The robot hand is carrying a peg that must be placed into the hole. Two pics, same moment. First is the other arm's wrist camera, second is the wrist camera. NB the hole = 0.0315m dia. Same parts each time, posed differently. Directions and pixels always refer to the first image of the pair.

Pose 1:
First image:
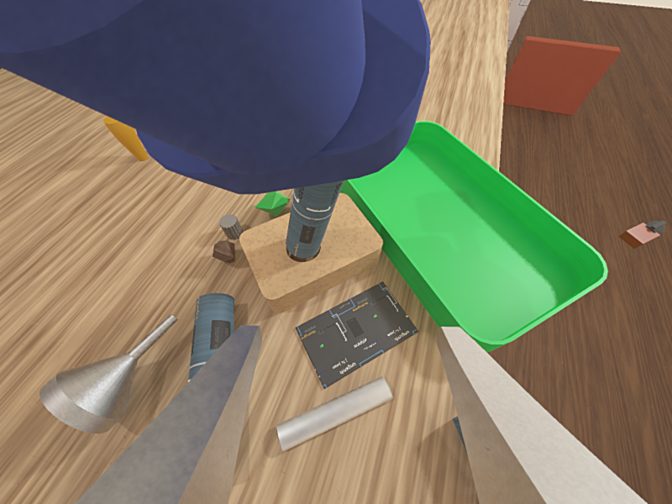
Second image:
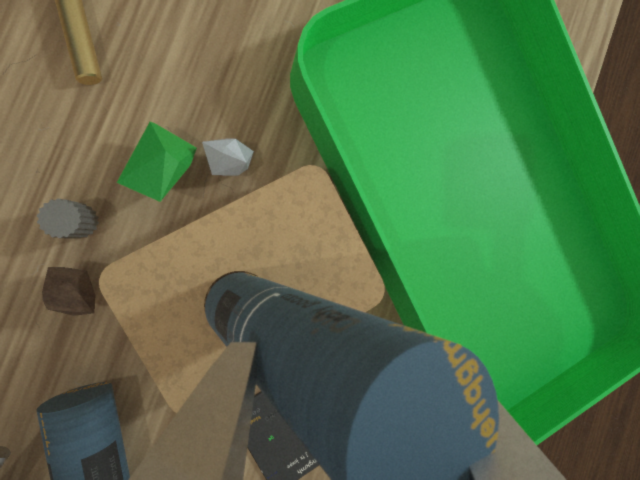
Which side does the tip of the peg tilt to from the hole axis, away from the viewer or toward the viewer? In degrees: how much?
away, 3.9°
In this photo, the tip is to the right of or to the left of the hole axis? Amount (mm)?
right, 0.3 mm
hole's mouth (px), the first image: (303, 247)
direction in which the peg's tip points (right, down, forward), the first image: [-0.24, 0.51, 0.82]

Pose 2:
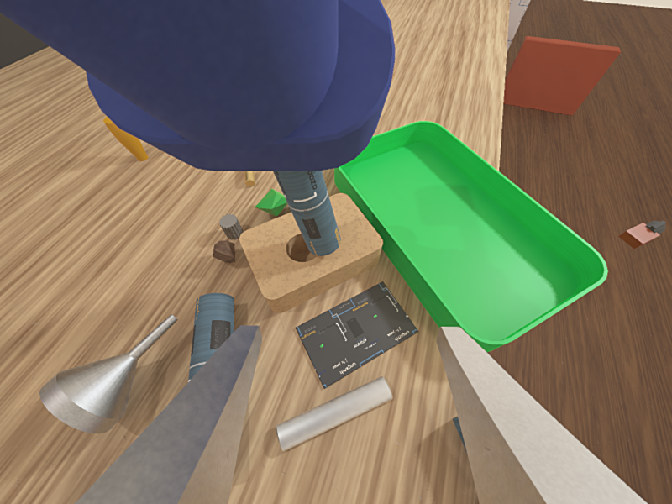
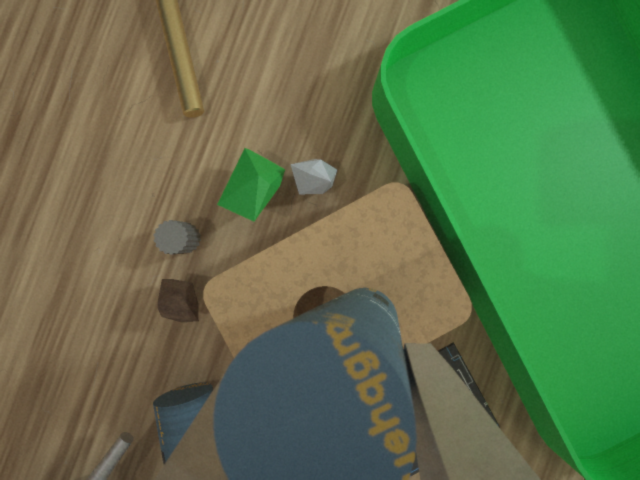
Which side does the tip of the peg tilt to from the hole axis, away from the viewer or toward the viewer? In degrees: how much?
toward, 5.8°
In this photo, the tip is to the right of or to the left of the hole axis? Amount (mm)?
right, 18.8 mm
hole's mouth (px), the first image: (303, 247)
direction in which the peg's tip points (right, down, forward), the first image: [0.19, 0.58, 0.79]

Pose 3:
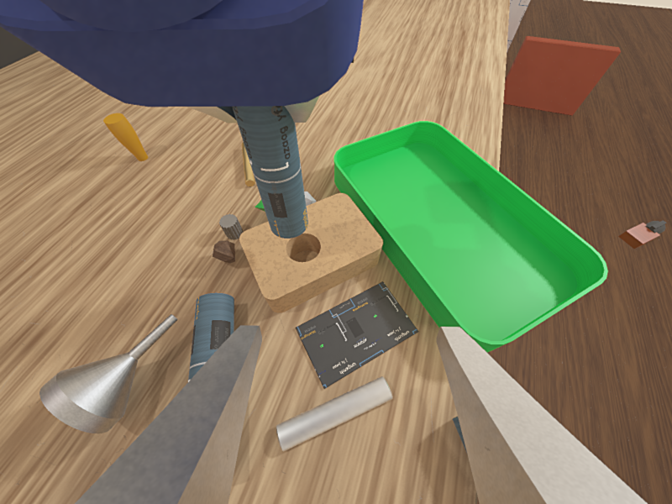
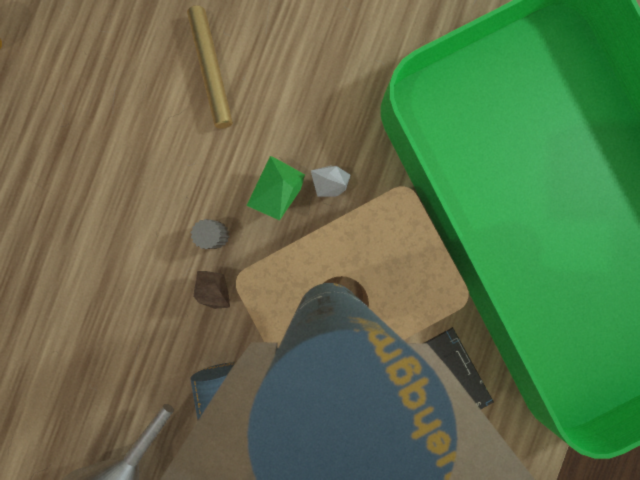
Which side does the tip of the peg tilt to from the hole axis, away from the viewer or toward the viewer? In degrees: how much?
toward, 2.5°
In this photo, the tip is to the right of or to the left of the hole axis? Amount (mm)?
left, 7.3 mm
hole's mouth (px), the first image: (303, 247)
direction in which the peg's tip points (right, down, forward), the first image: [0.00, 0.57, 0.82]

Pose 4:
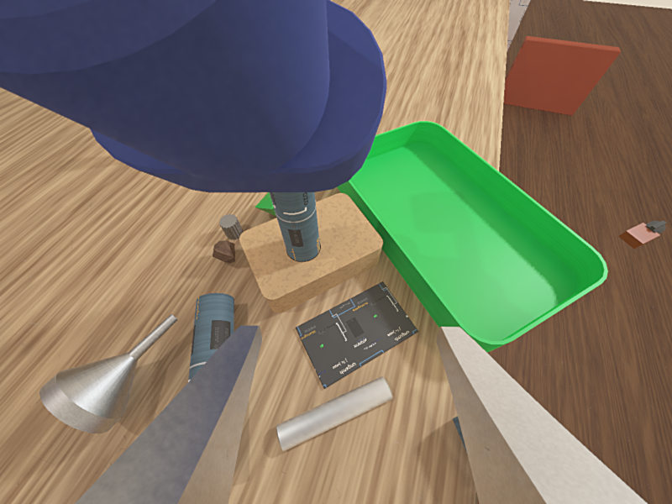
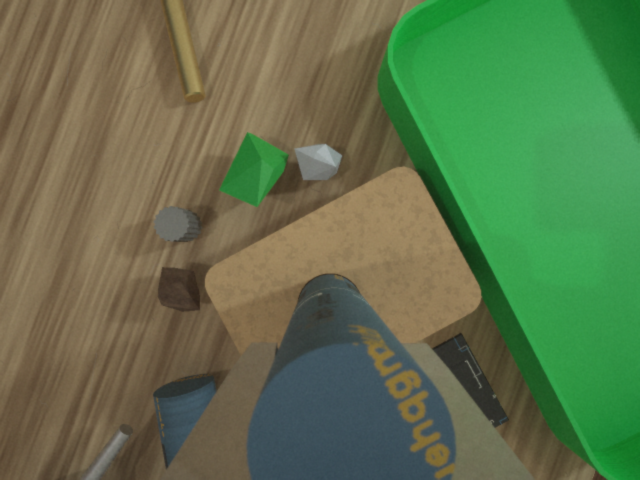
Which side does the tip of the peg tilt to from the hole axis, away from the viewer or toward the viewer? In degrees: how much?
0.0°
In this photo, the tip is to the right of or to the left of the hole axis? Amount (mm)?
0.0 mm
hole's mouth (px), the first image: (303, 247)
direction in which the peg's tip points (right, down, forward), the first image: [0.01, 0.54, 0.84]

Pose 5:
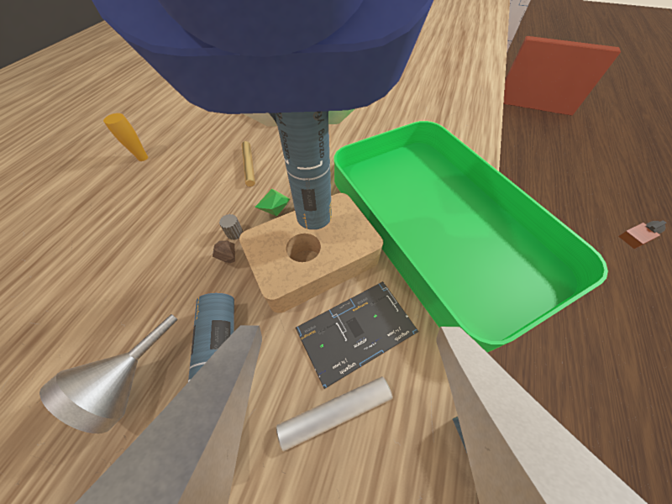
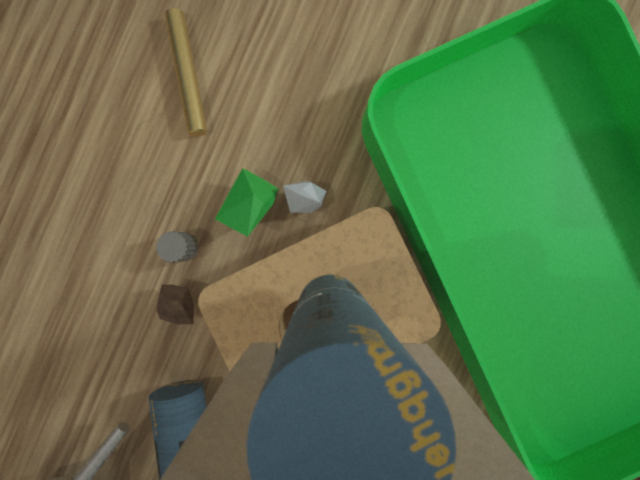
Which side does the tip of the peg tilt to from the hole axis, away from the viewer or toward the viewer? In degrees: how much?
0.0°
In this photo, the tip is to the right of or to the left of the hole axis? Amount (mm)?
right, 13.5 mm
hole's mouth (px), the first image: (303, 247)
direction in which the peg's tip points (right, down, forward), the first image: [0.01, 0.54, 0.84]

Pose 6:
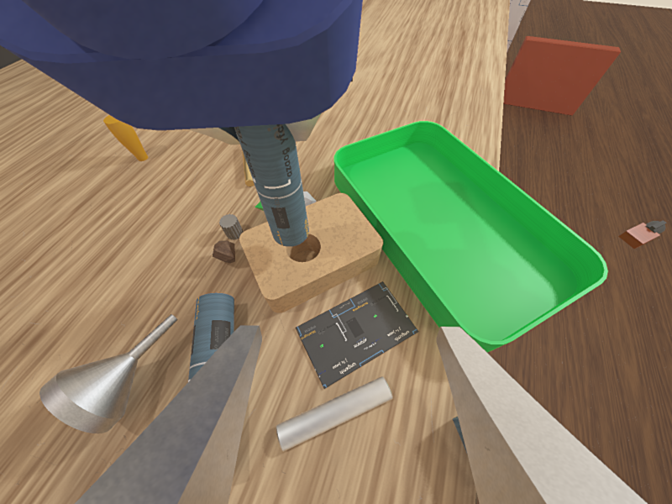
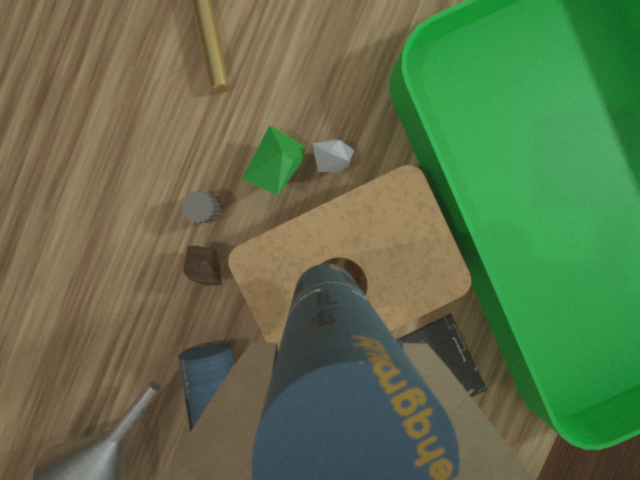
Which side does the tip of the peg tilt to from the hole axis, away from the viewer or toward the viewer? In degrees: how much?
toward, 0.1°
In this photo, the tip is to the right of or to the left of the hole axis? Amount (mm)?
left, 7.6 mm
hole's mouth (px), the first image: (303, 247)
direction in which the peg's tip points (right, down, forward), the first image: [0.01, 0.54, 0.84]
